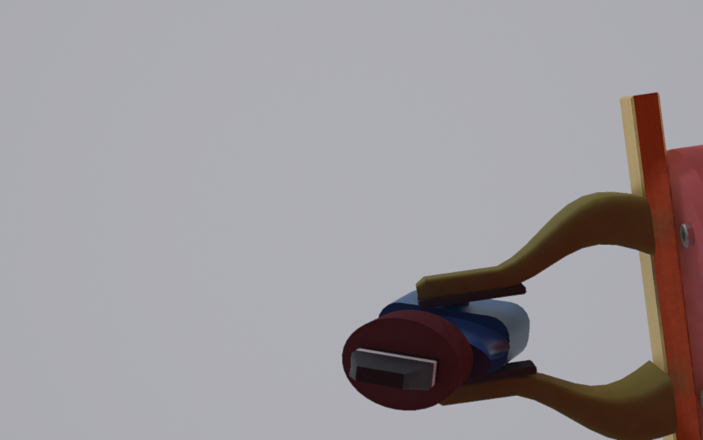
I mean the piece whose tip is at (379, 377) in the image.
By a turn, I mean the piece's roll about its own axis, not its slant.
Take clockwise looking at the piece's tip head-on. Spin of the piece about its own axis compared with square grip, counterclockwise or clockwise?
Clockwise
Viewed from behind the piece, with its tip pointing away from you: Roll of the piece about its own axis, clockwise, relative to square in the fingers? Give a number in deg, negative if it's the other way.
-13
